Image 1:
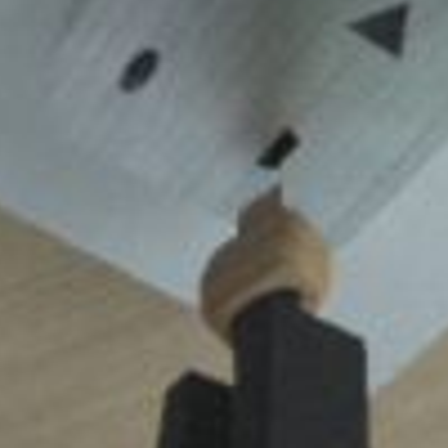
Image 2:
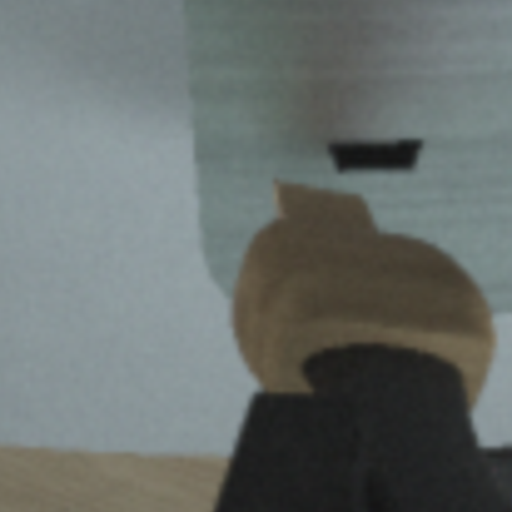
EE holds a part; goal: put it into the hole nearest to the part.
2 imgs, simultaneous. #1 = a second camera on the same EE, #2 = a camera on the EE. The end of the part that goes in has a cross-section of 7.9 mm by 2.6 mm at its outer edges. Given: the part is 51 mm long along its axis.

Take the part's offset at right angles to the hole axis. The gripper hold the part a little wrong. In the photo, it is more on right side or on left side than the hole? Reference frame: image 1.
Left side

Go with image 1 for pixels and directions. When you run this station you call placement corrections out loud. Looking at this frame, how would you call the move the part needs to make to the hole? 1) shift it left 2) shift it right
2

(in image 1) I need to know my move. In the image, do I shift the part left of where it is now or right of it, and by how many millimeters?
Right of it, 1.6 mm

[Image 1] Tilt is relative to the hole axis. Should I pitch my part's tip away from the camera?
No.

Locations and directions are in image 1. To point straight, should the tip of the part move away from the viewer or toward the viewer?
toward

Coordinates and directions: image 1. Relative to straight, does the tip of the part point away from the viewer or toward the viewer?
away

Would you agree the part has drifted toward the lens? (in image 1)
No

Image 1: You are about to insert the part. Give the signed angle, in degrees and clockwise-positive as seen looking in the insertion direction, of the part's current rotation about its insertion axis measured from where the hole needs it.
+17.5°
